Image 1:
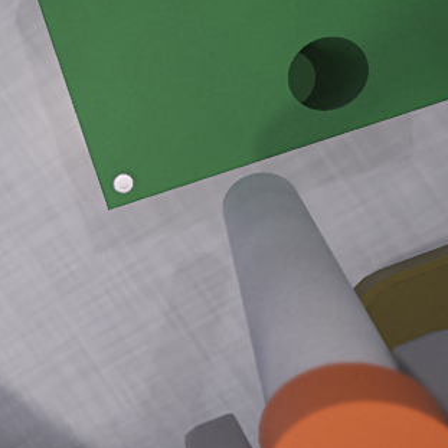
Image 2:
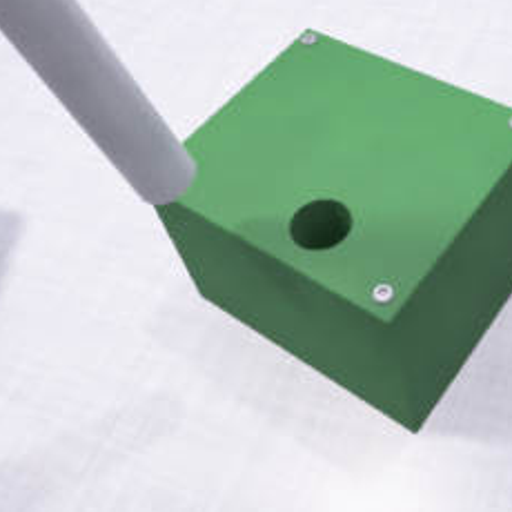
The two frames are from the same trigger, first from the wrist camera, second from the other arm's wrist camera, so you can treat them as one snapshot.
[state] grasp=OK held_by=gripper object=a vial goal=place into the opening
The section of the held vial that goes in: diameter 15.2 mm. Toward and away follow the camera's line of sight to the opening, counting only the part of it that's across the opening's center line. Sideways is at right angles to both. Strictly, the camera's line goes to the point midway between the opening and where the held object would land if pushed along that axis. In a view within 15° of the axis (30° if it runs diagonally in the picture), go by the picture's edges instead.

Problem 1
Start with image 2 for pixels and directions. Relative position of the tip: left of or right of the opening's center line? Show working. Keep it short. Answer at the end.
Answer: Tip at (168, 181), opening at (320, 224)
Gap along the axis ≈ 24.2 mm
Pushed straight in, it lands at (197, 240)
Its miss has a component of 120.4 px left
Scale that way ≈ 3.89 px/mm
Offset = 120.4 / 3.89 = 31.0 mm
=> Left
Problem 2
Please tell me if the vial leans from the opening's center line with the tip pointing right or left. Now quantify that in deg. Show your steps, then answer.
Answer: Tip at (168, 181)
50 mm back along its center line: (52, 31)
If it were straight, that would be at (90, 21)
The difference has a component of 40.4 px left
At about 5.22 px/mm, that's 40.4 / 5.22 = 7.7 mm
Its rear end leans asin(7.7 / 50) = 9° that way, so its tip points right
=> Right, 9 degrees
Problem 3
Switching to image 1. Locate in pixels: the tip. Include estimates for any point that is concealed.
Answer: (260, 205)
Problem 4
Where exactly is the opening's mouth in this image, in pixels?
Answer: (327, 73)
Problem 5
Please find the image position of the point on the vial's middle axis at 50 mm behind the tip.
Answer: (289, 282)
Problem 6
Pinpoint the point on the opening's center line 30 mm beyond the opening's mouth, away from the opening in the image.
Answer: (367, 68)
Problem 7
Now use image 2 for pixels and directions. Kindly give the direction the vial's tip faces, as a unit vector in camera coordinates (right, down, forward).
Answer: [0.27, 0.66, 0.70]
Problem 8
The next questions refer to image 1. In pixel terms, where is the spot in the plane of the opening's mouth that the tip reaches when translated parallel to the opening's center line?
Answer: (241, 194)
